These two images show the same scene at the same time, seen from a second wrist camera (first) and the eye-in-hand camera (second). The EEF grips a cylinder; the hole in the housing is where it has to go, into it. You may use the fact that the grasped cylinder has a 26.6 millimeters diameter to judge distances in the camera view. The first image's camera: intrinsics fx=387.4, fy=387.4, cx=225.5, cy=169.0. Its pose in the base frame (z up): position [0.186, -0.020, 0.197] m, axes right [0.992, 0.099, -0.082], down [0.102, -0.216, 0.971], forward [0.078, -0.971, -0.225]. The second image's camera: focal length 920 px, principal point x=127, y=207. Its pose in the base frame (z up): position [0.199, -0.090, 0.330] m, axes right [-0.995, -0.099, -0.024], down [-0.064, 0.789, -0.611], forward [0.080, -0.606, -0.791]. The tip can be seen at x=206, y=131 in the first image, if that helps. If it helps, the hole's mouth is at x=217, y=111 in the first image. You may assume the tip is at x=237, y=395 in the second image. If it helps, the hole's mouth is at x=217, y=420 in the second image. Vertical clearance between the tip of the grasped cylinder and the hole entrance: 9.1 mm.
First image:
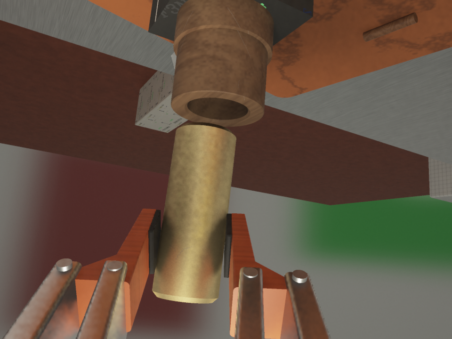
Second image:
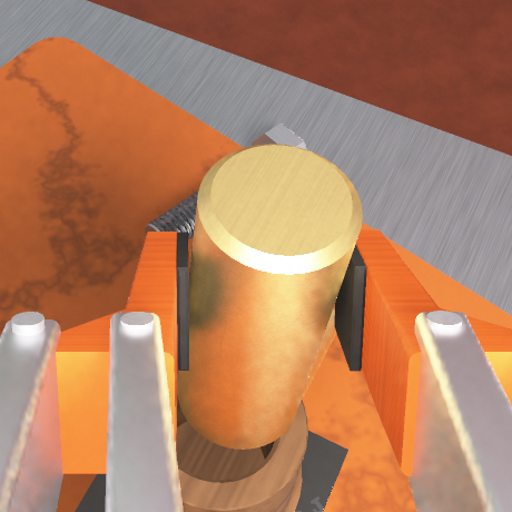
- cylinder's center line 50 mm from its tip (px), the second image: x=265, y=269
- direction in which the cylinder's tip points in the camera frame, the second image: [-0.01, 0.61, 0.79]
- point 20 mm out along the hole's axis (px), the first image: x=213, y=154
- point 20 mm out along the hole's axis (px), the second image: x=222, y=380
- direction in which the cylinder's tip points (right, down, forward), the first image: [0.11, -0.97, 0.23]
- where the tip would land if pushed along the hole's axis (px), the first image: x=208, y=111
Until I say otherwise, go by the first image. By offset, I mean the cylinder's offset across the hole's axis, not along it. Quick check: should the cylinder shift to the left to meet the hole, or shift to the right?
It should shift to the right.
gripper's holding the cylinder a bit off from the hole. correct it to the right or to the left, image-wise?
to the right
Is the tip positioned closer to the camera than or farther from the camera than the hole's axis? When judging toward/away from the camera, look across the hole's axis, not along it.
farther
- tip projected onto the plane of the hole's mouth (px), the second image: x=234, y=413
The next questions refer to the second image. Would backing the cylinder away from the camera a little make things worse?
Yes
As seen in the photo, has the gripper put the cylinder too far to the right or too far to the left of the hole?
It has put it too far to the right.
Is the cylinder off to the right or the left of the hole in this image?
The right
